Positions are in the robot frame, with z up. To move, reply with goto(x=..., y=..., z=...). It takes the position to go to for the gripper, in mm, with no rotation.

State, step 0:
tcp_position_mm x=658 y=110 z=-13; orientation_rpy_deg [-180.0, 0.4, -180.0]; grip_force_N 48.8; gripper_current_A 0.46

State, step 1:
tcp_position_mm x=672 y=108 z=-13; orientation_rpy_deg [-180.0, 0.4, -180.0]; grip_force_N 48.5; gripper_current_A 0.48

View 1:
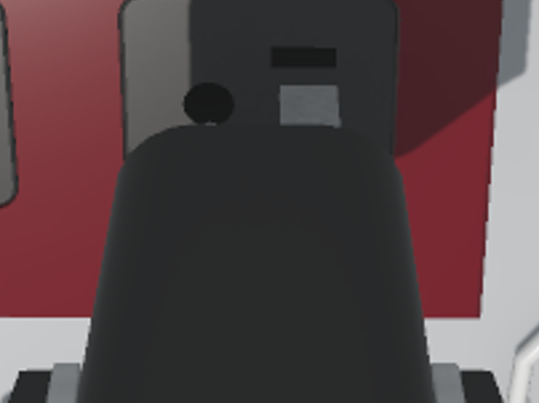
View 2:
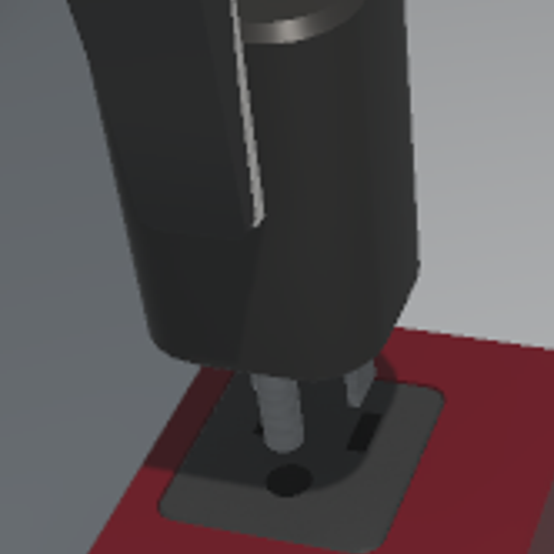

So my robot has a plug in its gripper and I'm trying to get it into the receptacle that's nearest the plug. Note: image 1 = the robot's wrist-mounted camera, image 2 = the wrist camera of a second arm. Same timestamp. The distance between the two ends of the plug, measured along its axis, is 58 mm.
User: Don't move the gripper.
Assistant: goto(x=672, y=108, z=-13)
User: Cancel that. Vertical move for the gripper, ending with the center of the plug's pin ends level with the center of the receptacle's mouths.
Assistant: goto(x=672, y=108, z=-19)
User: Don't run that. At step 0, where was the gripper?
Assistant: x=658 y=110 z=-13
